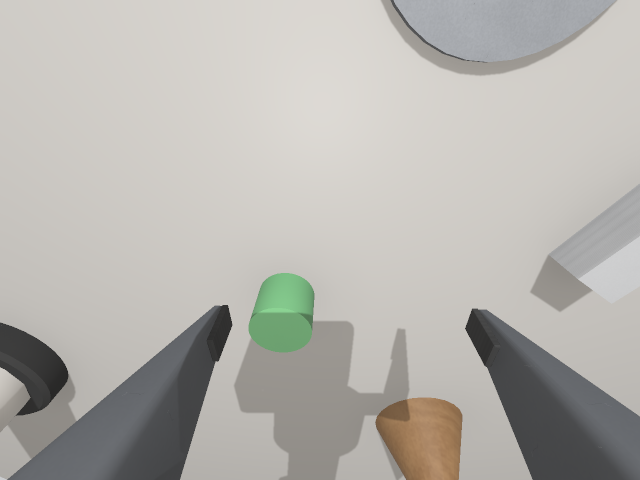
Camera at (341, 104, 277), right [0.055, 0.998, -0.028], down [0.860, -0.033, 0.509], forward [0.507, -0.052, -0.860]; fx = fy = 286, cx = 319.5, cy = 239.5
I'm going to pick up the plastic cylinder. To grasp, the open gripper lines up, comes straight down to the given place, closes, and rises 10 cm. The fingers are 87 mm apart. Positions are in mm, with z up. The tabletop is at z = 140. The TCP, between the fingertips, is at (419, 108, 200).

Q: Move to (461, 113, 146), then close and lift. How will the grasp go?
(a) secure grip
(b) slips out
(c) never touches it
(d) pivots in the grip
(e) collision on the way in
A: e

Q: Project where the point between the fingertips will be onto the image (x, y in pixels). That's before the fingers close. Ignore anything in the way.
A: (351, 300)

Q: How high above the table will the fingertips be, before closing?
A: 6 mm

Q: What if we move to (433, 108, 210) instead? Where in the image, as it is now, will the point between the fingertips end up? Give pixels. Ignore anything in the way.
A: (349, 362)

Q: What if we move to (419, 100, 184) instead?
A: (326, 288)

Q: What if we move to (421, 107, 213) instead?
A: (345, 347)

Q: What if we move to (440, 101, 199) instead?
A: (329, 351)

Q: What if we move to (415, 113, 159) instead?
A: (352, 246)

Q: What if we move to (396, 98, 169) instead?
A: (319, 222)
